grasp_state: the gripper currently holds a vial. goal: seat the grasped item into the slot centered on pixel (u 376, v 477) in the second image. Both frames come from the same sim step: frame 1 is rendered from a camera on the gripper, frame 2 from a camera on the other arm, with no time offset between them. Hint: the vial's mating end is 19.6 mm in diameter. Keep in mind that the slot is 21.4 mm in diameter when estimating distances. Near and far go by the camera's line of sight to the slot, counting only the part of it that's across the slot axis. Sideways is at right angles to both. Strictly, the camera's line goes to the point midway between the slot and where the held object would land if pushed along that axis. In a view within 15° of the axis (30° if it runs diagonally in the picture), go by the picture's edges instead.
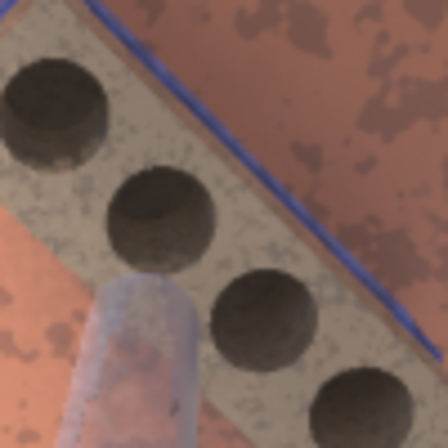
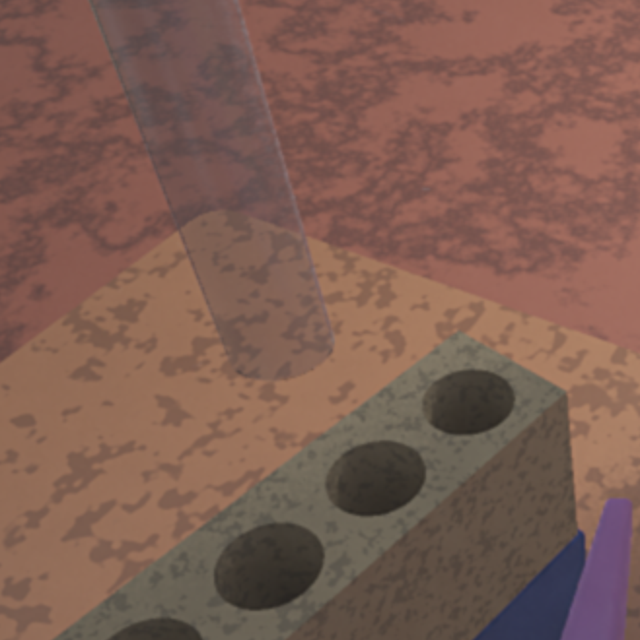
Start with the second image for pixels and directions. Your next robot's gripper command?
Swing the vial's rear end 5.1° toward the viewer, pivoting on its tip. Shift the vial 8.9 mm to the right and 8.2 mm toward the viewer. Then guide it straight in.
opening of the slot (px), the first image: [161, 221]
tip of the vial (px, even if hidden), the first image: [143, 325]
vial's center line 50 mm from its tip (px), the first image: [130, 420]
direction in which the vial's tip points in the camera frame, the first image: [0.09, -0.38, 0.92]
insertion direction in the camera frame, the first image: [0.00, -0.38, 0.93]
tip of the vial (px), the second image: [283, 351]
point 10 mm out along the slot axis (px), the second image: [366, 446]
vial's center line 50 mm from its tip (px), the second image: [197, 96]
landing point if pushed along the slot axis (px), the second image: [325, 463]
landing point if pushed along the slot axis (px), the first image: [133, 277]
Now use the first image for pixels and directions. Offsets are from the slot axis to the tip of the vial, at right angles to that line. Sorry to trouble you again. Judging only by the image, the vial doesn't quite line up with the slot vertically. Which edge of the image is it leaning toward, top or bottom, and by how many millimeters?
Bottom, 11.0 mm
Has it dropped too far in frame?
Yes
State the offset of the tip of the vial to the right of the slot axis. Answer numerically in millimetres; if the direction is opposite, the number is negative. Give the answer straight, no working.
-5.1
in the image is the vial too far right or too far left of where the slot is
too far left
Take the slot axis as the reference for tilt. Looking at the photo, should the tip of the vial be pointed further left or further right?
It should be pointed further left.
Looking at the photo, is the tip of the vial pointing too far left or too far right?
It's pointing too far right.
